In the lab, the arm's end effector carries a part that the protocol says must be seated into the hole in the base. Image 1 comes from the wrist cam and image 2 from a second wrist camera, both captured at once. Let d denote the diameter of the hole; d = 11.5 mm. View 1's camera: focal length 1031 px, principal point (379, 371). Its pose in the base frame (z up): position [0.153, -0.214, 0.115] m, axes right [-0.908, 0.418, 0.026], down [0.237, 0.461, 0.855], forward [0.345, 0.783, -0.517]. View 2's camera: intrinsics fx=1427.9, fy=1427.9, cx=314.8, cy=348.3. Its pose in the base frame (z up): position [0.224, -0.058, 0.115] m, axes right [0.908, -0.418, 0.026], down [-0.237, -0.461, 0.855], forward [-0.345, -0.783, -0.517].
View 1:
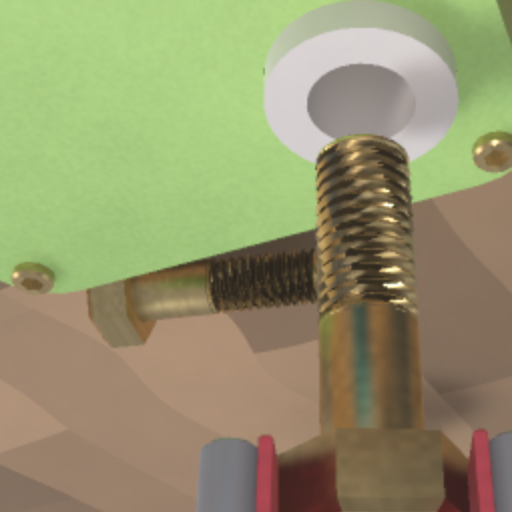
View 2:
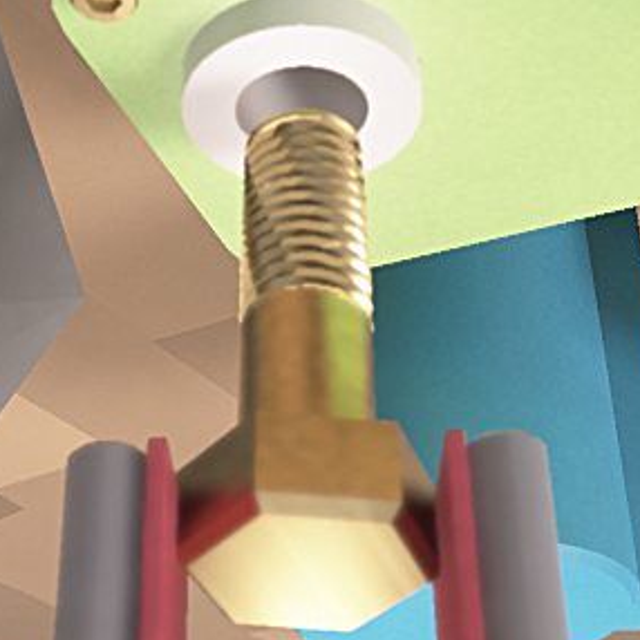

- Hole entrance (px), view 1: (361, 105)
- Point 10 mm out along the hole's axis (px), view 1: (362, 177)
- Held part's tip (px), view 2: (303, 151)
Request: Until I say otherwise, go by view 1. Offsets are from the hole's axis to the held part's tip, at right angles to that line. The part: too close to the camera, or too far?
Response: Too far
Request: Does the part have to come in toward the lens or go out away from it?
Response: in
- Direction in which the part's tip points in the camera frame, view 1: [-0.04, -0.92, 0.39]
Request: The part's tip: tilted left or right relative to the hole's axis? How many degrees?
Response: Left, 0.6°
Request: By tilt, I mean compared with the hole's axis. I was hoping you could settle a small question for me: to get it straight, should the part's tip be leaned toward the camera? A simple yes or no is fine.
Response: No
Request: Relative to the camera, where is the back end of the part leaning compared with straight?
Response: Away from the camera
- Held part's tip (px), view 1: (362, 160)
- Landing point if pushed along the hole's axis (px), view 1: (361, 118)
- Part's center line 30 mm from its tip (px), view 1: (372, 431)
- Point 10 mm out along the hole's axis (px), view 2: (304, 206)
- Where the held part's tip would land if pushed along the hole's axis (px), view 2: (301, 96)
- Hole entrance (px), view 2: (302, 111)
